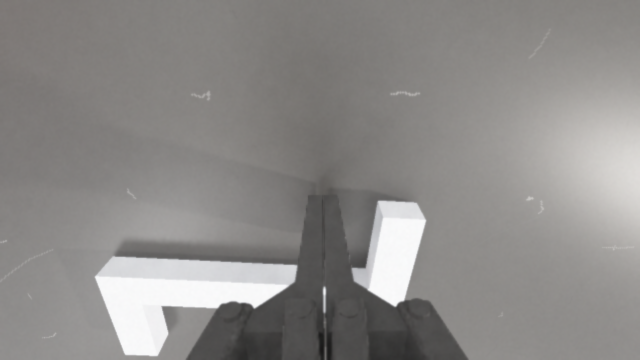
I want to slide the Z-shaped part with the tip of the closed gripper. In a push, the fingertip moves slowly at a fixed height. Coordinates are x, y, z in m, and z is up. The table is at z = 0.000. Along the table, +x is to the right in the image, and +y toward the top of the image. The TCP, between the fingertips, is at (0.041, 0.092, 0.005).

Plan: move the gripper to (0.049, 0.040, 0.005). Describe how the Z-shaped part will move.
It slides, and turns clockwise by about 25° (seen from above).
